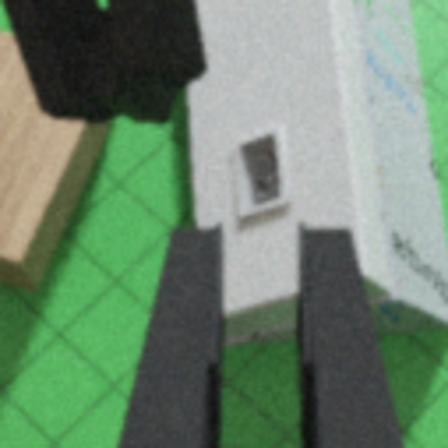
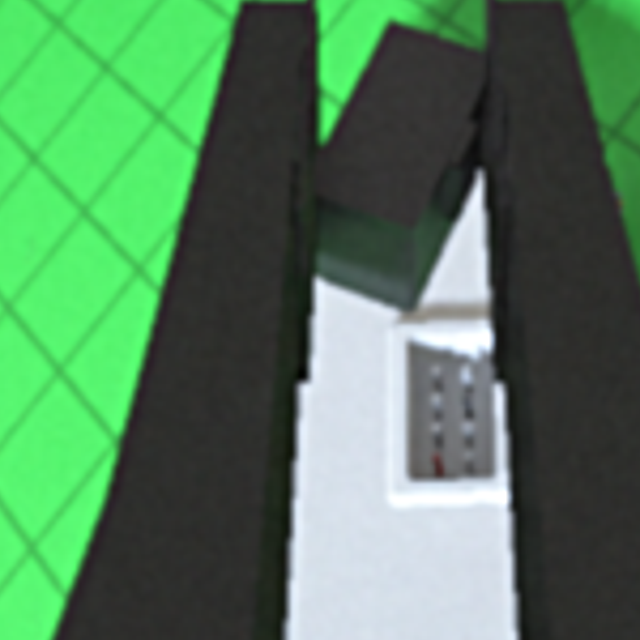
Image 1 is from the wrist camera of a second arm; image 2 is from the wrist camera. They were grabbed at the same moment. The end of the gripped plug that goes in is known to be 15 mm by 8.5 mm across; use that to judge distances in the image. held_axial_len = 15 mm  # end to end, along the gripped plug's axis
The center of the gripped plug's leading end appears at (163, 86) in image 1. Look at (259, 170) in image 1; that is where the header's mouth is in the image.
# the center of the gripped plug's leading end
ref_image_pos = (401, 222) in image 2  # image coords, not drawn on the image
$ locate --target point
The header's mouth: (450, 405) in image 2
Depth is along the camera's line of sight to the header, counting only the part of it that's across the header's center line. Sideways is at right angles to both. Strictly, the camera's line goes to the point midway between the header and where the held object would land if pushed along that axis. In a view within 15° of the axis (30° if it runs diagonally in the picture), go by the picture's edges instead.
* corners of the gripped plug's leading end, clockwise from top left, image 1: (156, 48), (191, 47), (169, 125), (135, 124)
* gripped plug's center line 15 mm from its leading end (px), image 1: (107, 51)
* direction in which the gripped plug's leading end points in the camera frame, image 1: [0.57, 0.31, 0.76]
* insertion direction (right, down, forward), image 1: [0.49, 0.34, 0.80]
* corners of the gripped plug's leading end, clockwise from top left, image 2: (389, 133), (484, 166), (413, 319), (314, 281)
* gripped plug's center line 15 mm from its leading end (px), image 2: (400, 121)
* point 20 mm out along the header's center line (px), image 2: (434, 311)
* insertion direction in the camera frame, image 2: [0.09, 0.59, 0.80]
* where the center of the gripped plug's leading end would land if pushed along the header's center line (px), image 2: (437, 415)
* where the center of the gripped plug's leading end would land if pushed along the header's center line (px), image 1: (265, 165)
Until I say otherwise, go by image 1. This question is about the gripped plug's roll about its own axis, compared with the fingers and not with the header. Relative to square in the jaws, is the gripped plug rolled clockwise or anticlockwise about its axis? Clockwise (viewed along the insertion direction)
clockwise
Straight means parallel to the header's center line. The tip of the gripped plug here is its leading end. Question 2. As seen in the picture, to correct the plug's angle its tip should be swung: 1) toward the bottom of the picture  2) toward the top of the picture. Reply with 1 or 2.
1
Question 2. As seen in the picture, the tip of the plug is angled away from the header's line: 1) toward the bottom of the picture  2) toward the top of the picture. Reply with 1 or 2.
2
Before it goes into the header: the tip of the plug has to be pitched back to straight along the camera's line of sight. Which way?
Away from the lens
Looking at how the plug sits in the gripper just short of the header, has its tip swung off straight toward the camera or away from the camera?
Its tip has swung 3° toward the camera.
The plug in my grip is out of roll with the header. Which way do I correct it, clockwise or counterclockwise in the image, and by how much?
Counterclockwise, by 23°.
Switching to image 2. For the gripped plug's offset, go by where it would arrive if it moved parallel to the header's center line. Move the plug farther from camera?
Yes
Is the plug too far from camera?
No
